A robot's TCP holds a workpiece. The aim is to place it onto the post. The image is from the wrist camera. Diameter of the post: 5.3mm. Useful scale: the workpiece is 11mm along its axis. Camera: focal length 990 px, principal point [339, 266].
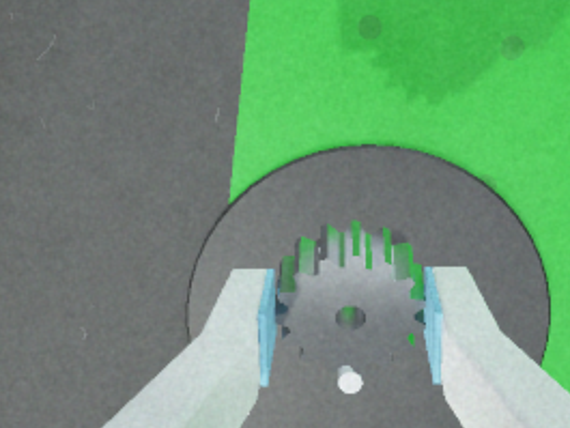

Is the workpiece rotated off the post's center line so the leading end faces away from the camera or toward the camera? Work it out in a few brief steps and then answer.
If it were straight, the workpiece would be seen about 21° from end-on
It's seen about 37° from end-on
Its tail end leans 37 - 21 = 16° away from the camera, so its leading end points toward the camera
Answer: toward
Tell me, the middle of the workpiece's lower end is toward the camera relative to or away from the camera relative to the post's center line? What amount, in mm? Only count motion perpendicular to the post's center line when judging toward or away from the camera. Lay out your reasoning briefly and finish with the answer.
Leading end at [350, 281], post at [350, 383]
Gap along the axis ≈ 21.9 mm
Pushed straight on, it lands at [349, 244]
Its miss has a component of 138.0 px toward the camera
Scale that way ≈ 4.15 px/mm
Offset = 138.0 / 4.15 = 33.3 mm
Answer: toward, 33.3 mm
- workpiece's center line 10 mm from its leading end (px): [350, 313]
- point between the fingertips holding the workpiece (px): [349, 300]
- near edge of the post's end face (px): [350, 372]
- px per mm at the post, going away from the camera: 3.9
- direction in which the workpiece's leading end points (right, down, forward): [0.00, -0.59, 0.80]
